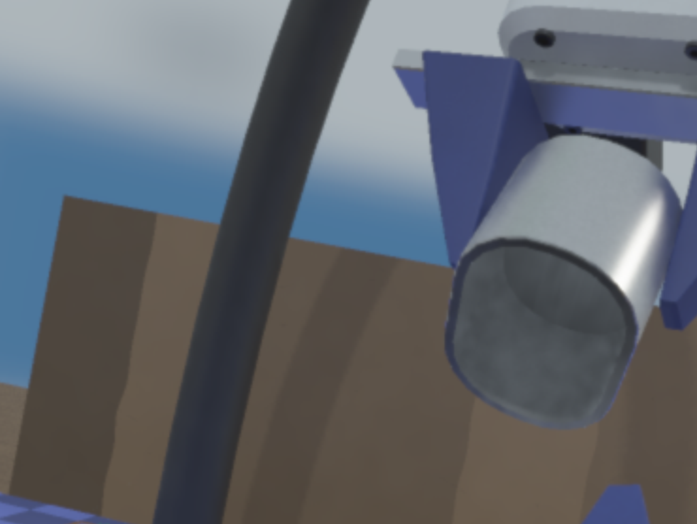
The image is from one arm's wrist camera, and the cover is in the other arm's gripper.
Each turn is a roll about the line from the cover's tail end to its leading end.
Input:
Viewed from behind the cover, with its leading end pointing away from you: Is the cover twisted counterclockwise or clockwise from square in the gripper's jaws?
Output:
counterclockwise
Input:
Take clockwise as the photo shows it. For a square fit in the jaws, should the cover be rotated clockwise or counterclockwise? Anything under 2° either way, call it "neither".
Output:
counterclockwise
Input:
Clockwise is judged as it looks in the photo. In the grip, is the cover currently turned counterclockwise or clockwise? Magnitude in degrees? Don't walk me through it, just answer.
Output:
clockwise, 17°
